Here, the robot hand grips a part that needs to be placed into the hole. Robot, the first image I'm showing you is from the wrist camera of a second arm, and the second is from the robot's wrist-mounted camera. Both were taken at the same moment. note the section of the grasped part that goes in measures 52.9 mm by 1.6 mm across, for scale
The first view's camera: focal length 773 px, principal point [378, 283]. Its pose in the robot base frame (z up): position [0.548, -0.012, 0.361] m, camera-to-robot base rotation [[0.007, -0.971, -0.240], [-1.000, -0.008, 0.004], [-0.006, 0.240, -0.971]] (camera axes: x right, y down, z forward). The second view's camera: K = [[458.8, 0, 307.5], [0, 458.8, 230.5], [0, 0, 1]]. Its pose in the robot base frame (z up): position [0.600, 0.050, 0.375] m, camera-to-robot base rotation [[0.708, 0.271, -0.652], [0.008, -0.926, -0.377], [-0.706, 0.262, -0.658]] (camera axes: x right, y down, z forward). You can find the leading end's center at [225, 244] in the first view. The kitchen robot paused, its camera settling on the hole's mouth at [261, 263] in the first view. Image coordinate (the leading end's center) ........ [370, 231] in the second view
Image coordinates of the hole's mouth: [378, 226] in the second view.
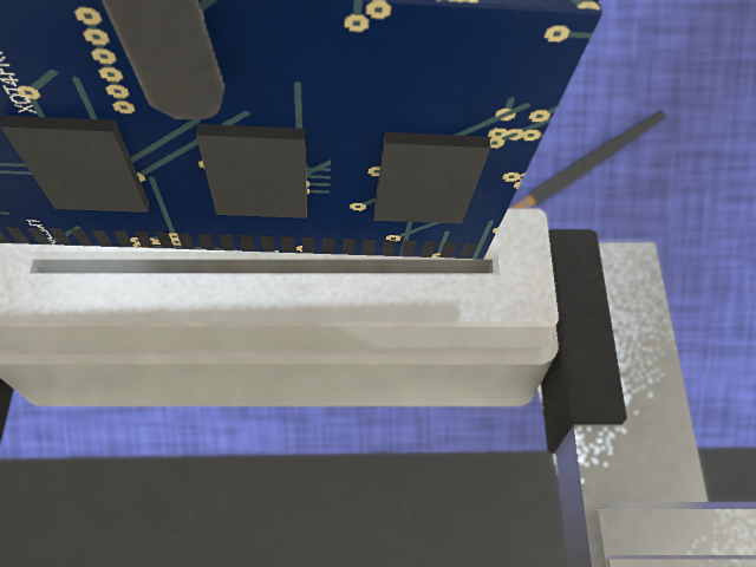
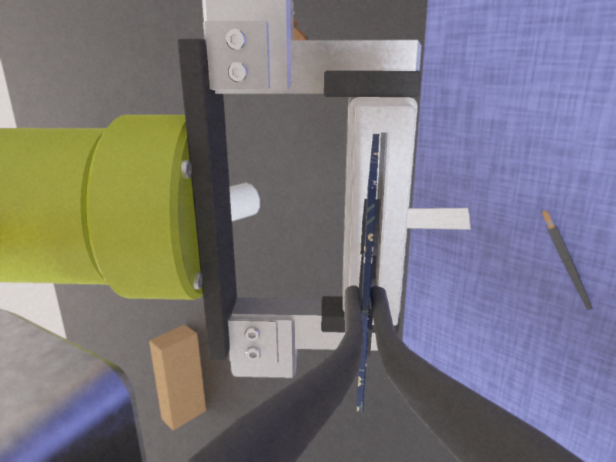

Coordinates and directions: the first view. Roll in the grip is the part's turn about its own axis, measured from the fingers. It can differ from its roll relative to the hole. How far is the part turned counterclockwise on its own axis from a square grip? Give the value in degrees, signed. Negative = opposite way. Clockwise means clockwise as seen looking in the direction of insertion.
0
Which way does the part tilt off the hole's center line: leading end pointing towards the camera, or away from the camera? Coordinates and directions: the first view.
away
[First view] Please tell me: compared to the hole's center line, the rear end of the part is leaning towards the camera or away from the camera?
towards
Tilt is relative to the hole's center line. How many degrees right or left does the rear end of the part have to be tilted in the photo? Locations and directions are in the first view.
2° left.
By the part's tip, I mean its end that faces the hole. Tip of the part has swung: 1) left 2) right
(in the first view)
1
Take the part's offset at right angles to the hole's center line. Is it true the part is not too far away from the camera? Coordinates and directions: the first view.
Yes
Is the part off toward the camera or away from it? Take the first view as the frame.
toward
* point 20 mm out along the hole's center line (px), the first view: [232, 157]
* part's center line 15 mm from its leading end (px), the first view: [205, 167]
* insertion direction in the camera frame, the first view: [0.00, 0.46, 0.89]
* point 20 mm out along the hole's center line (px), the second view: [385, 256]
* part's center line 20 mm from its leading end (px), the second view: [367, 270]
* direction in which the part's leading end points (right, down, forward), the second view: [0.15, -0.44, 0.89]
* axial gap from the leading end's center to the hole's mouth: 10 mm
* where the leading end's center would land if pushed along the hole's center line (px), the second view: [368, 219]
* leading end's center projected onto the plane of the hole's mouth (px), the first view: [240, 287]
